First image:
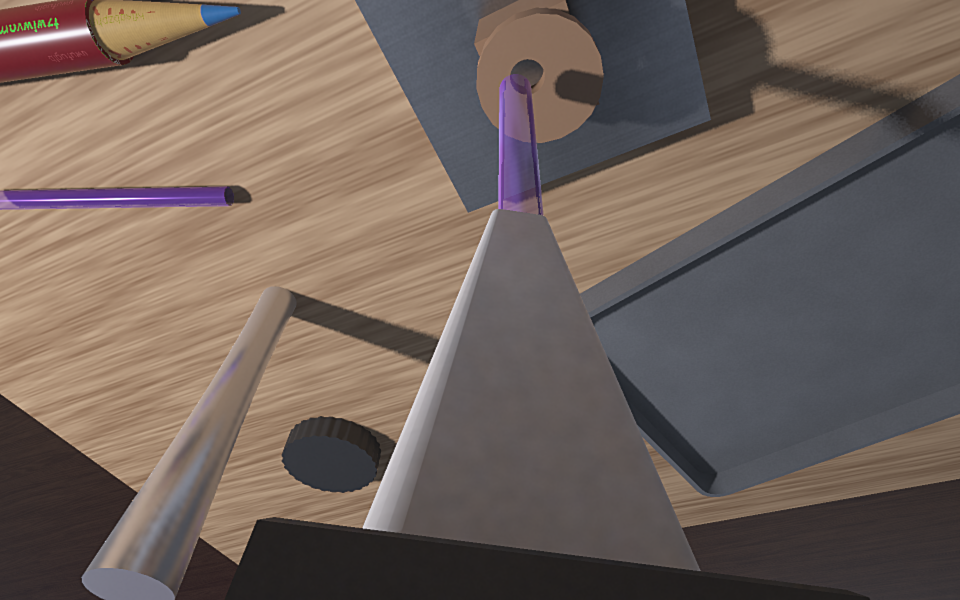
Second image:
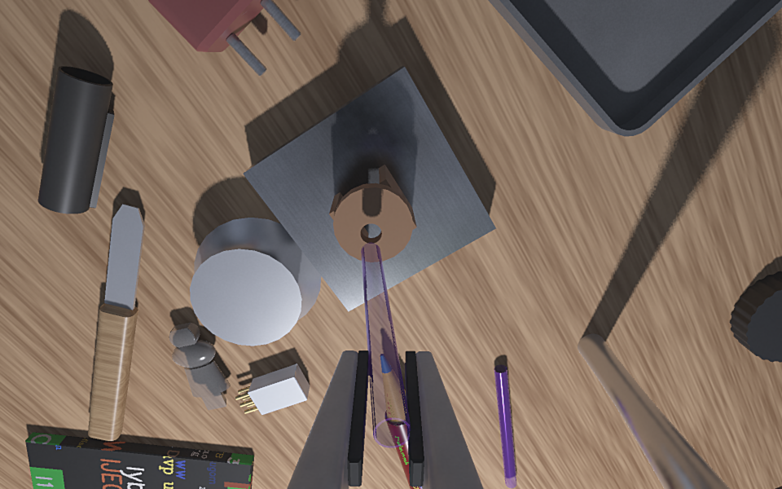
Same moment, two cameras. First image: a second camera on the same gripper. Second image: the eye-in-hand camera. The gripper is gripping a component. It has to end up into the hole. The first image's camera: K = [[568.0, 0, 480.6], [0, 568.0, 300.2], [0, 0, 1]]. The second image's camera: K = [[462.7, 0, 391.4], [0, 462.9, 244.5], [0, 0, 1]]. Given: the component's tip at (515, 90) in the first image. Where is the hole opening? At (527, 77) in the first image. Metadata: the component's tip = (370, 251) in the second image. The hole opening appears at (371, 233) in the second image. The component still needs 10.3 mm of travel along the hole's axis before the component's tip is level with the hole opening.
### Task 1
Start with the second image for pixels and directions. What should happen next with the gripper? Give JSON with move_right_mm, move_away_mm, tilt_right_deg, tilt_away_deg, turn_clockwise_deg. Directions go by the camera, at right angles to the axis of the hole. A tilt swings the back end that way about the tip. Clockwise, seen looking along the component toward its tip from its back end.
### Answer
{"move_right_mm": -0.1, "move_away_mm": -2.9, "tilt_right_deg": -3, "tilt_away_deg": 2, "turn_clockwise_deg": 0}
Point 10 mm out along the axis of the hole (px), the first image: (528, 91)
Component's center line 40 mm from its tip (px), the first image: (519, 184)
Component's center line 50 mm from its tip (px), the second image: (379, 324)
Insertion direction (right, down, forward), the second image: [-0.03, -0.39, 0.92]
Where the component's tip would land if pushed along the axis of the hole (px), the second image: (371, 240)
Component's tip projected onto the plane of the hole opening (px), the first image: (515, 75)
